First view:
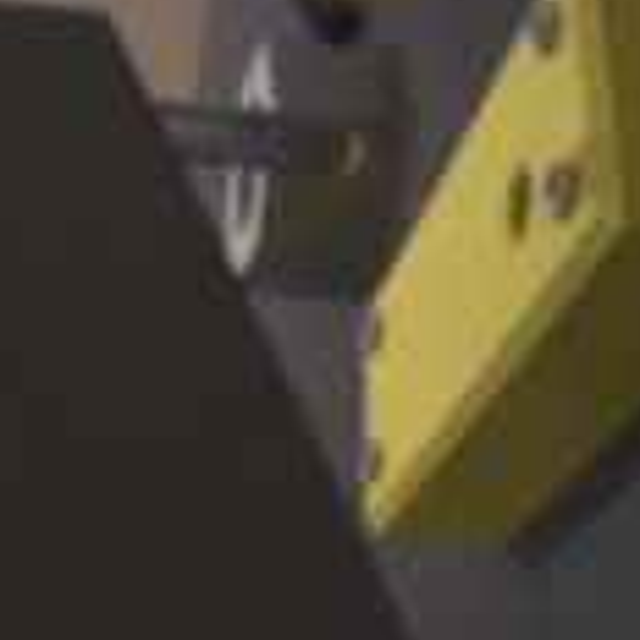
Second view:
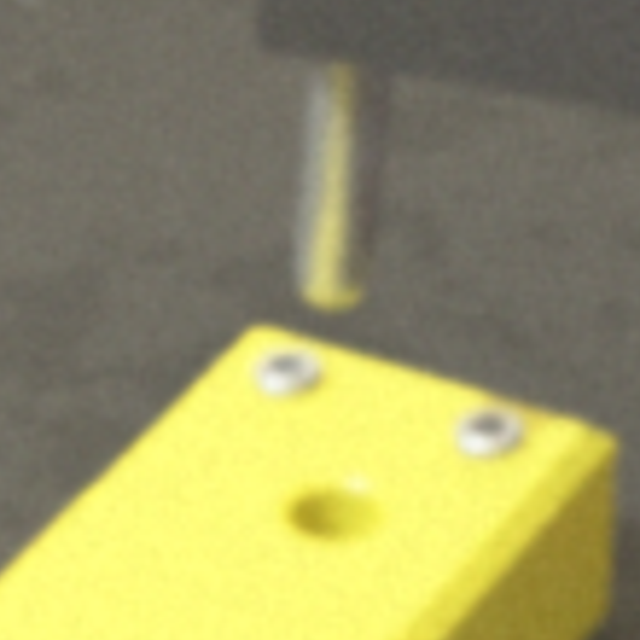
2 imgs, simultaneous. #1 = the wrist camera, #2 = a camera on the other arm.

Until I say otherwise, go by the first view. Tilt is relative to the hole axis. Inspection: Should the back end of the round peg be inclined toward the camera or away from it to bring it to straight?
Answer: The back end should be inclined 5° away from the camera.
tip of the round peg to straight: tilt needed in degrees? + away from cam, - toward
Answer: -5°
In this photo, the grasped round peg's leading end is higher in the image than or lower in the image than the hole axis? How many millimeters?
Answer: higher, 3 mm
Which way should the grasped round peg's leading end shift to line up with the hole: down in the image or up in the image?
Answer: down
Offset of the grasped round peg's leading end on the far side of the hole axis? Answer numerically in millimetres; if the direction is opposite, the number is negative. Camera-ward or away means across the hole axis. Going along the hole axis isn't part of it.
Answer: -1
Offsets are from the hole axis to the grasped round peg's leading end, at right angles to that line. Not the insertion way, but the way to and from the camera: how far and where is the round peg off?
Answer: 1 mm too close to the camera
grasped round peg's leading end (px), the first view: (360, 150)
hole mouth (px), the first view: (517, 205)
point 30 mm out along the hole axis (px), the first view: (111, 159)
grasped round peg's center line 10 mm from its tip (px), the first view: (224, 136)
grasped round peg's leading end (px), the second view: (329, 299)
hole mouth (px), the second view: (334, 509)
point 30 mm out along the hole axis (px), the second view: (336, 54)
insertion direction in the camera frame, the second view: [0.08, 0.77, 0.64]
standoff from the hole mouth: 13 mm
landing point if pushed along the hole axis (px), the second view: (329, 481)
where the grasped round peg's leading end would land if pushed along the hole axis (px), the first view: (526, 169)
